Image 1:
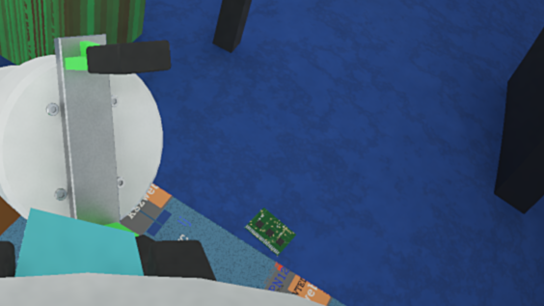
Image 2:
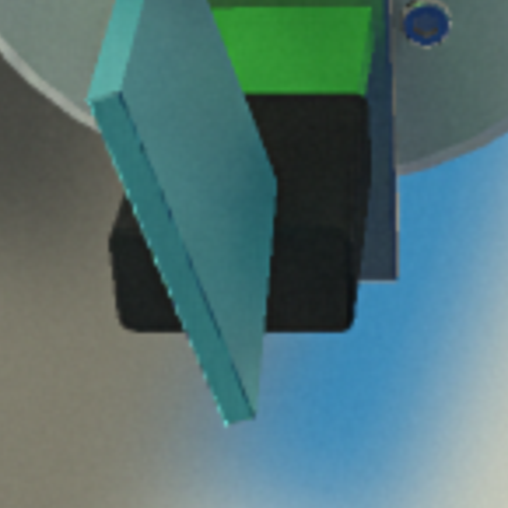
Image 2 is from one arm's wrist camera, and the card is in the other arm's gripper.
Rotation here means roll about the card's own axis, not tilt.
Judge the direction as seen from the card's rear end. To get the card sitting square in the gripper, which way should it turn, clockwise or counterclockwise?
counterclockwise
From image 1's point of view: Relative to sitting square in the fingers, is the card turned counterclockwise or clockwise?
clockwise
